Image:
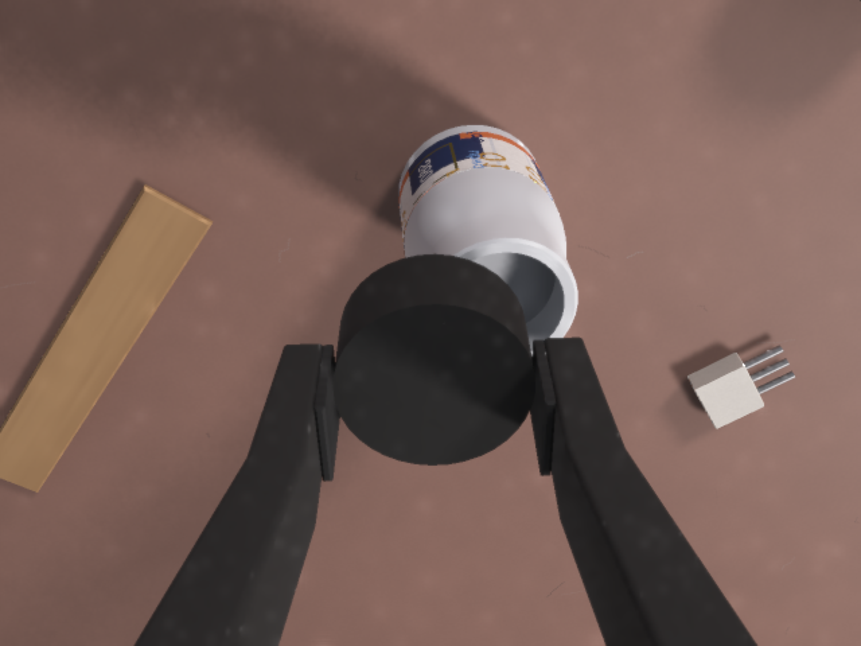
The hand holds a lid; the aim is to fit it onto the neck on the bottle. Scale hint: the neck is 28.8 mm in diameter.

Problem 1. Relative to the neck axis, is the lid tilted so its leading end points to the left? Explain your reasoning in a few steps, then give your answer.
Leading end at [433, 334]
10 mm back along its center line: [433, 367]
If it were straight, that would be at [437, 367]
The difference has a component of 3.9 px to the left
At about 5.82 px/mm, that's 3.9 / 5.82 = 0.7 mm
Its tail end leans asin(0.7 / 10) = 4° that way, so its leading end points to the right
Answer: no

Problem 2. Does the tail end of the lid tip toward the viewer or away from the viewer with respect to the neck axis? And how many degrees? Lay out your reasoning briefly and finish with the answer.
If it were straight, the lid would be seen about 35° from end-on
It's seen about 34° from end-on
Its tail end leans 35 - 34 = 1° toward the viewer, so its leading end points away from the viewer
Answer: toward, 1°
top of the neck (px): [501, 308]
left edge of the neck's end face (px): [427, 323]
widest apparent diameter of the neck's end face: 151 px
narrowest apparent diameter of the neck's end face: 124 px
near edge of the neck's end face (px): [489, 244]
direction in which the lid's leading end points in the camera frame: [-0.01, -0.55, 0.83]
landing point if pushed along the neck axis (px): [431, 323]
